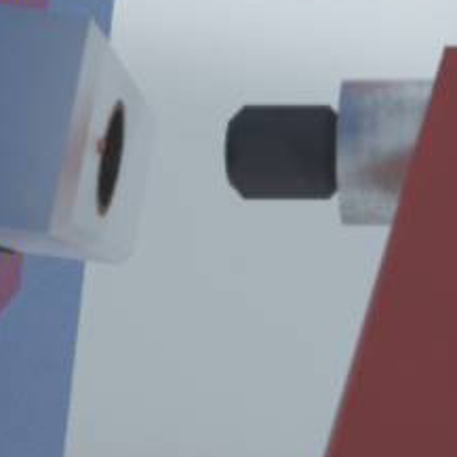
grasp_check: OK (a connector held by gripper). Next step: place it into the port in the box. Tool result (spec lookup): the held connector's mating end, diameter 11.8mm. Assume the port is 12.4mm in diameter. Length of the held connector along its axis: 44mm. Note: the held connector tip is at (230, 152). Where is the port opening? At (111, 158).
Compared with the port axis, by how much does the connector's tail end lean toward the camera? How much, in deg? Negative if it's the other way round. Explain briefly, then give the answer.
If it were straight, the connector would be seen about 85° from end-on
It's seen about 79° from end-on
Its tail end leans 85 - 79 = 6° toward the camera, so its leading end points away from the camera
Answer: 6
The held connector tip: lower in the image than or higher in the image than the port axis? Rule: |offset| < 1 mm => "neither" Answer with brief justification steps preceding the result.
Leading end at (230, 152), port at (111, 158)
Gap along the axis ≈ 14.3 mm
Pushed straight in, it lands at (113, 135)
Its miss has a component of 23.1 px up in the image
Scale that way ≈ 8.14 px/mm
Offset = 23.1 / 8.14 = 2.8 mm
Answer: Higher
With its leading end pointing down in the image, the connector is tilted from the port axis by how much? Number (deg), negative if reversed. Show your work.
Leading end at (230, 152)
20 mm back along its center line: (392, 152)
If it were straight, that would be at (390, 175)
The difference has a component of 23.3 px up in the image
At about 8.02 px/mm, that's 23.3 / 8.02 = 2.9 mm
Its tail end leans asin(2.9 / 20) = 8° that way, so its leading end points down in the image
Answer: 8
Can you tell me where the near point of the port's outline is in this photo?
(101, 157)
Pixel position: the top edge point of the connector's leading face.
(231, 119)
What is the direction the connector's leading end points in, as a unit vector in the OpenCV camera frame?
[-1.00, 0.00, 0.01]
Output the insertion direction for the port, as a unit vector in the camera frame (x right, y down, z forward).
[-0.98, -0.15, -0.09]
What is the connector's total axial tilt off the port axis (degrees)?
10
